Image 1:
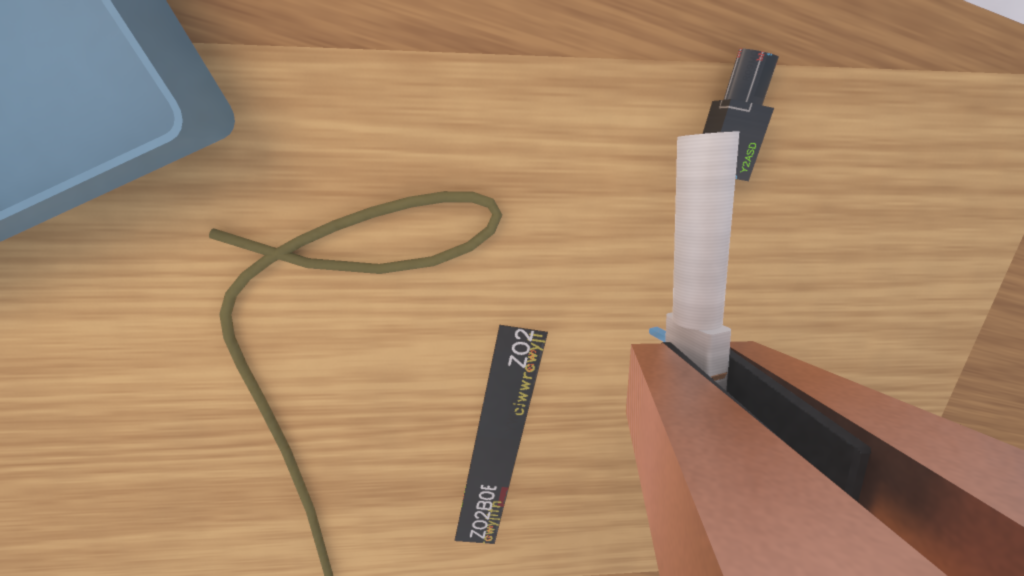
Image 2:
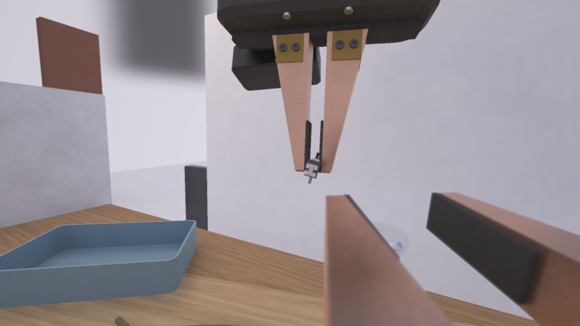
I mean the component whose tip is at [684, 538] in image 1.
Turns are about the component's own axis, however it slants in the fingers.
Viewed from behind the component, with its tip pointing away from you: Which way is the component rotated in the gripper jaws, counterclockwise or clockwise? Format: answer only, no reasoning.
counterclockwise
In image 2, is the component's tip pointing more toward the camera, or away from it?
toward
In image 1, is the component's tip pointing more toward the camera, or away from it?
away
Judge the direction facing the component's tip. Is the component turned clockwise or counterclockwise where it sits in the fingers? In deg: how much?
clockwise, 14.4°
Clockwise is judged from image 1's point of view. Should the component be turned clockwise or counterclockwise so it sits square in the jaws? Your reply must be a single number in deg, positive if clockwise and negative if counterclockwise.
14.4
